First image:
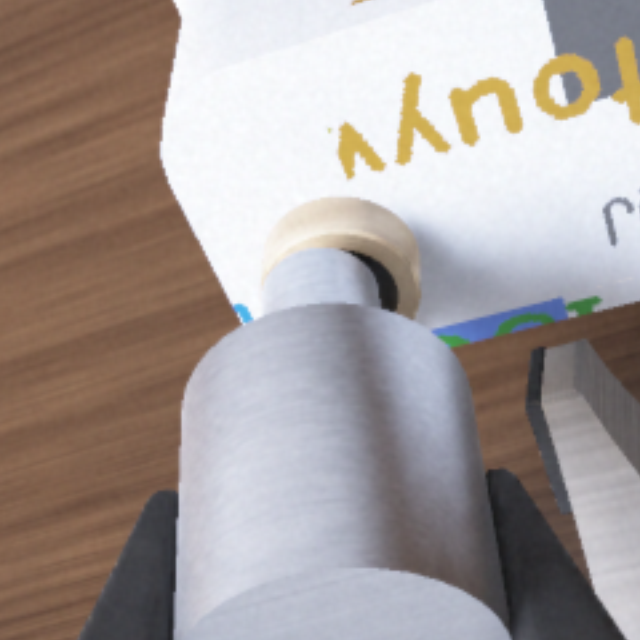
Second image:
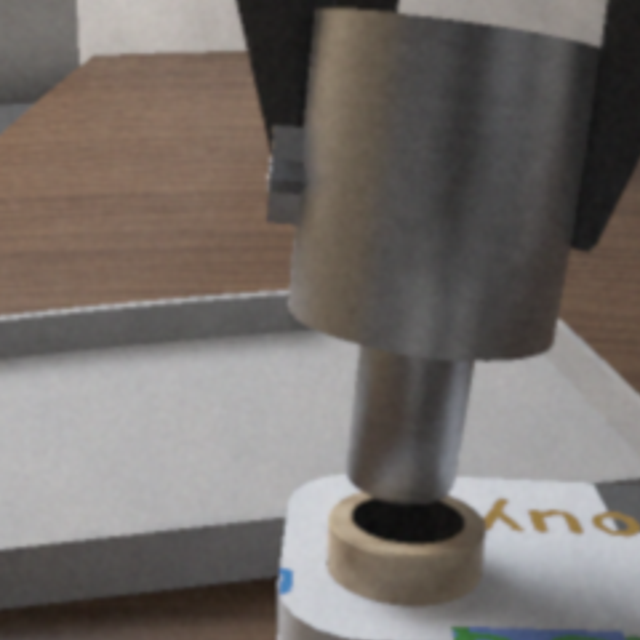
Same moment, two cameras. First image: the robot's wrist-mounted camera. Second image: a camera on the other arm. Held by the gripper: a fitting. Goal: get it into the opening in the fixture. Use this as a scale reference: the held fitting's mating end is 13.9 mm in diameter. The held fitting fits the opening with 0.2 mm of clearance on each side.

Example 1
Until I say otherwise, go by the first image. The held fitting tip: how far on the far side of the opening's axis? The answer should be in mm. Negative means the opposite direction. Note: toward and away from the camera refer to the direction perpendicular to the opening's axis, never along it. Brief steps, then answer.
The first image: tip at (319, 293), opening at (340, 297)
The second image: tip at (399, 480), opening at (408, 518)
Let g be the gap along the axis, d the offset away from the first image's camera, and s the offset to the right in the first image
s ≈ -2.4 mm
In the first image it looks -0.5 mm out along the axis: 0.63 g + 0.78 d + 0.01 s = -0.5
In the second image it looks 4.6 mm out along the axis: 0.9 g - 0.42 d - 0.12 s = 4.6
Solving: g = 3.3 mm, d = -3.3 mm
So: -3.3

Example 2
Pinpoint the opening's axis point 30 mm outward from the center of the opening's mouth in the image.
(335, 476)

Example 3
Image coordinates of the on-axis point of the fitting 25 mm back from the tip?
(329, 442)

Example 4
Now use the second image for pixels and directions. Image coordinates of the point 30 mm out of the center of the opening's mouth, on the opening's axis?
(425, 277)

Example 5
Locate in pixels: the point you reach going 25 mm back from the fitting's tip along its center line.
(426, 286)

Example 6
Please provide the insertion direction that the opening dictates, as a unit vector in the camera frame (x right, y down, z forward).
[-0.03, 0.89, 0.45]

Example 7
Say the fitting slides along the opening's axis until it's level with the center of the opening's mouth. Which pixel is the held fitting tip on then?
(397, 504)

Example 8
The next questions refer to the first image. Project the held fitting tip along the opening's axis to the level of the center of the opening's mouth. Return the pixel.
(320, 275)

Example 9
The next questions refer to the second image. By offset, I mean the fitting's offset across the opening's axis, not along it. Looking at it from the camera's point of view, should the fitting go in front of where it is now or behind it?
front

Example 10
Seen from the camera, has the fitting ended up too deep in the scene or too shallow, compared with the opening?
Too deep
